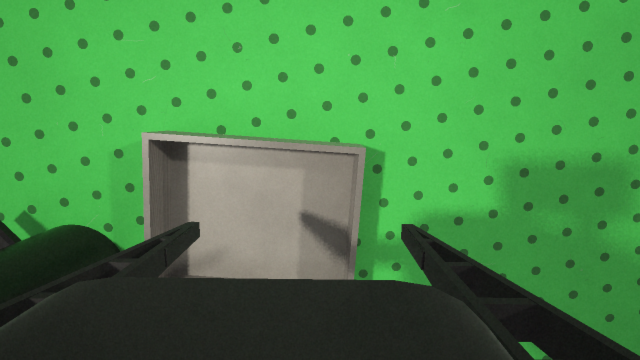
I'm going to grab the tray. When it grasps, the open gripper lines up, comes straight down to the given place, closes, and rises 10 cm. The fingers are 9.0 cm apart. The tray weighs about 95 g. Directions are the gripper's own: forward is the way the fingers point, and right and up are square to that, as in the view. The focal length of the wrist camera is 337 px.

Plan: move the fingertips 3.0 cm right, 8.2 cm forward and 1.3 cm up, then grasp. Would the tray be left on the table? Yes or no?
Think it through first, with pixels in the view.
Open fingertips: [286, 173] and [419, 174]
Their height above the table: 1.4 cm
Way in: clear.
The fingers overlap it by 2.1 cm from their tips.
Width at the pads: 0.4 cm
Once gripped, the pads press on it head-on.
Weight: about 95 g
Center of mass: [257, 217], 7.6 cm horizontally from the middle of where it's gripped
The pads can hold that.
Answer: No

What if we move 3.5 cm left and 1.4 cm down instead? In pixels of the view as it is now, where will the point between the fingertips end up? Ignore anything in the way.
[224, 259]

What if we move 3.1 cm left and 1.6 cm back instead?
[220, 242]

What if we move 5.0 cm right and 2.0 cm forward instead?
[401, 218]

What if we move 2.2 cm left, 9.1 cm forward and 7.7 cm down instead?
[280, 288]

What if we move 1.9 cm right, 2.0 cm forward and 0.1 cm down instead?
[341, 220]
